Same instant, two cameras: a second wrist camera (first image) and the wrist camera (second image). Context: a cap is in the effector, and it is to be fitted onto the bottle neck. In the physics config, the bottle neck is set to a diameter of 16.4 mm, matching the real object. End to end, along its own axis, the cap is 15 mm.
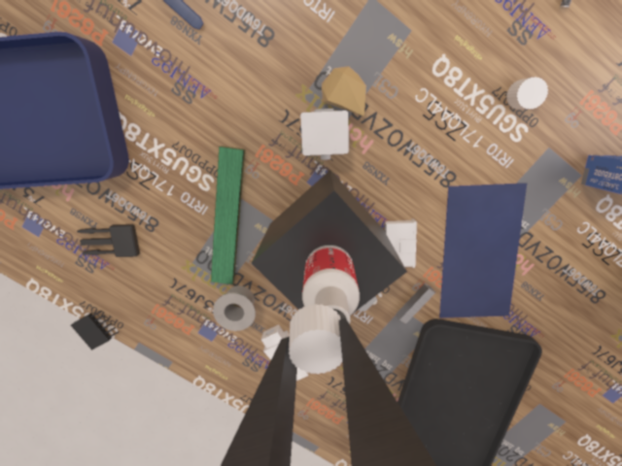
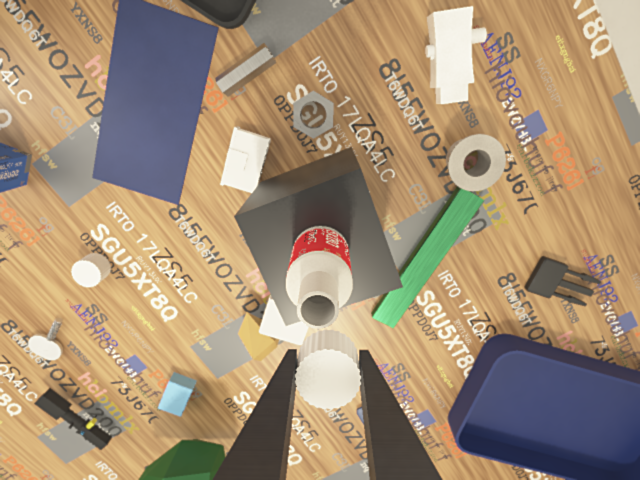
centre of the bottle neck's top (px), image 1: (332, 321)
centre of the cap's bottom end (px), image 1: (316, 325)
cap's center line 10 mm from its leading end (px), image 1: (317, 342)
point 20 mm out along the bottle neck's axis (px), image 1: (333, 347)
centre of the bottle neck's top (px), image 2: (317, 310)
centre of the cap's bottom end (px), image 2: (328, 357)
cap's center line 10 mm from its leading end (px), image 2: (328, 371)
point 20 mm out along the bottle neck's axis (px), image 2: (316, 339)
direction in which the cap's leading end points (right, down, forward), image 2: [0.02, -0.20, 0.98]
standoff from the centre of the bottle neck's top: 16.0 mm
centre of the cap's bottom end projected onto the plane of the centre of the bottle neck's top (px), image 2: (328, 332)
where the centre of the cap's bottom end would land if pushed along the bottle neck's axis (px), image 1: (316, 306)

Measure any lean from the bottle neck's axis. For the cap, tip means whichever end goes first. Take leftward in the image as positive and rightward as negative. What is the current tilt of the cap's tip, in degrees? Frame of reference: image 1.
2.7°

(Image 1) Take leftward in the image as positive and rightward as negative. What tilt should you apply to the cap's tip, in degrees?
-2.7°

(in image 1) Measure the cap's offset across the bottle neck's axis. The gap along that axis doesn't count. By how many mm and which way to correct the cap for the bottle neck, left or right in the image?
7.1 mm right

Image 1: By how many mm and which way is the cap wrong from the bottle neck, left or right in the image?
7.1 mm left

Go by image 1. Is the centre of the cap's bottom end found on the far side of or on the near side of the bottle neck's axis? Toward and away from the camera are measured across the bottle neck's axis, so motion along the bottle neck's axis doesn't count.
near side

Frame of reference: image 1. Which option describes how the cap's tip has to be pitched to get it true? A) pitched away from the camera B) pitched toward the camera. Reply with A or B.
A

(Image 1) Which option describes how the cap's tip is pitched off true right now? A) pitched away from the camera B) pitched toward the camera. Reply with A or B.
B

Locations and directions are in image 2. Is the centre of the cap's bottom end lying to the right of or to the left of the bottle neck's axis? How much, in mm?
right, 4.2 mm

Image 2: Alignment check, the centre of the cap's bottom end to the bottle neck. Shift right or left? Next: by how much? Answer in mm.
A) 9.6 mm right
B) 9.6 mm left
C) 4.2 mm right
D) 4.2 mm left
D
